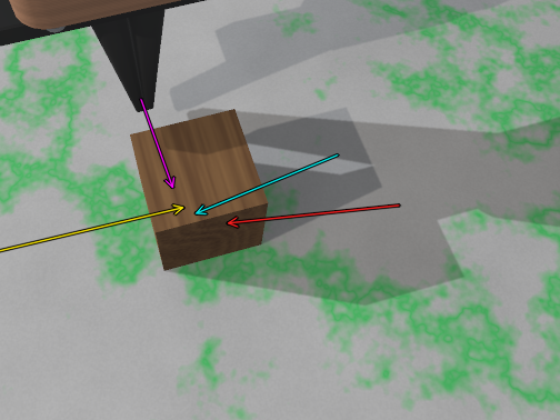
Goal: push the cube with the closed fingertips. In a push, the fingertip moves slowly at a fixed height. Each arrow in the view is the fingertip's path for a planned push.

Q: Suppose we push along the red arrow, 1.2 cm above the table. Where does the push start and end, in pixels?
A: From (399, 205) to (228, 223)

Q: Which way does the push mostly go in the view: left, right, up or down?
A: left

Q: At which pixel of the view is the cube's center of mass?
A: (198, 192)

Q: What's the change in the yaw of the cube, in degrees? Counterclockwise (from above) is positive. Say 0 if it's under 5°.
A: -20
